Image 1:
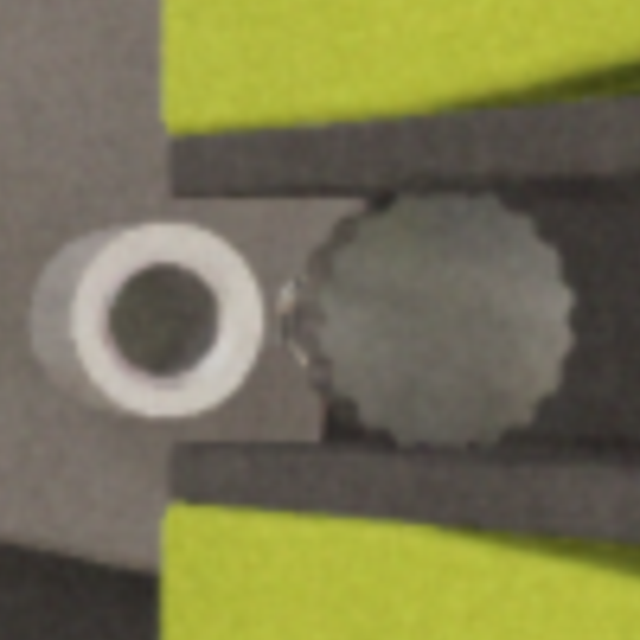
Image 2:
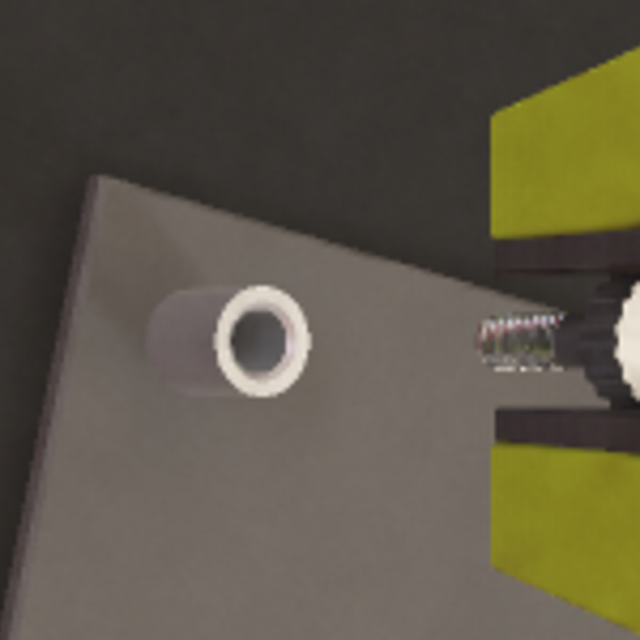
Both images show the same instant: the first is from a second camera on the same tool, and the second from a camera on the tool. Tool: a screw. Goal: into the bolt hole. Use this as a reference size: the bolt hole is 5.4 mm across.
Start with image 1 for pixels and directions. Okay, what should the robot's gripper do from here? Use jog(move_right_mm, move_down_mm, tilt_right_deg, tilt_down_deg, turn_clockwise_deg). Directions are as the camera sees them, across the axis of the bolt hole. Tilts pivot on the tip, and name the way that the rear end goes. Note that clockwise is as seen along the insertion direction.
jog(0.3, 0.0, 0, 0, 0)
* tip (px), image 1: [320, 320]
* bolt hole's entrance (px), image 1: [168, 319]
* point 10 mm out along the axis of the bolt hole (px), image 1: [214, 320]
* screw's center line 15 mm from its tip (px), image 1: [418, 320]
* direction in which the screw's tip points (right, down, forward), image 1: [-0.17, 0.00, 0.99]
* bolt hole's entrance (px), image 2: [262, 341]
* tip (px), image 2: [496, 341]
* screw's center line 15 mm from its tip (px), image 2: [632, 341]
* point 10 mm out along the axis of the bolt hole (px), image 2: [330, 341]
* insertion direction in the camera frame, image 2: [-0.58, 0.00, 0.81]
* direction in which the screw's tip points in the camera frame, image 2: [-0.58, 0.00, 0.81]
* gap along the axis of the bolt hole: 3.09 cm
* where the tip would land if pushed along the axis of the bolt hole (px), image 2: [266, 341]
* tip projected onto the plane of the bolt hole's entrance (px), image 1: [161, 319]
